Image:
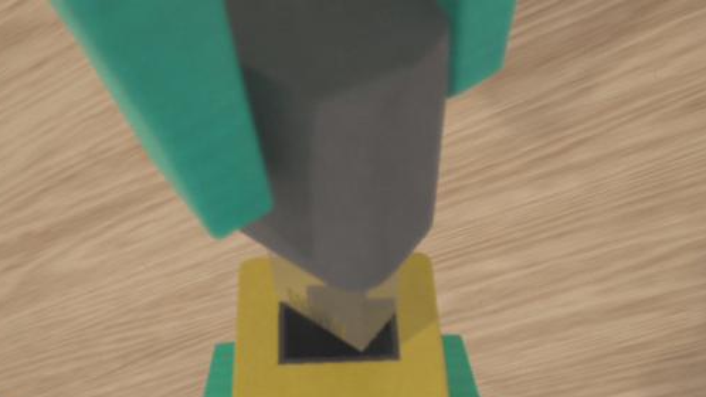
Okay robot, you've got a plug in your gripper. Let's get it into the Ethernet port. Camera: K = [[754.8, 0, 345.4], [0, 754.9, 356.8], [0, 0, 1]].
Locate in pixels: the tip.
(337, 304)

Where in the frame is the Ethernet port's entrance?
(337, 330)

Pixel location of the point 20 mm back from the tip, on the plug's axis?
(326, 176)

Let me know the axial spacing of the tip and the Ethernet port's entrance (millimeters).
5

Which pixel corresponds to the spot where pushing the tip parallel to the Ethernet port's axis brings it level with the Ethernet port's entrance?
(337, 328)

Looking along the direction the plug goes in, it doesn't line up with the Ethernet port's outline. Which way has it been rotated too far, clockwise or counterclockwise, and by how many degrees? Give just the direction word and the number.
clockwise 39

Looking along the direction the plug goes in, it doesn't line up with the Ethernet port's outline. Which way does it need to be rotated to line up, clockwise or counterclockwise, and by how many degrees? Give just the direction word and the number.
counterclockwise 39

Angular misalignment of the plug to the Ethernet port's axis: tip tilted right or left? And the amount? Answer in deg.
1 degree right

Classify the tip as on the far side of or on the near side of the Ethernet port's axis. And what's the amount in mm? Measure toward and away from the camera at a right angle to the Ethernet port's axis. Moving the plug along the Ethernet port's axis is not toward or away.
0 mm

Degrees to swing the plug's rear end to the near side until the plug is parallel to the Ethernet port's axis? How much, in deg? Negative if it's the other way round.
-3

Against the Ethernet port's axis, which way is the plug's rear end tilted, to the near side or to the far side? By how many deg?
3 degrees to the near side
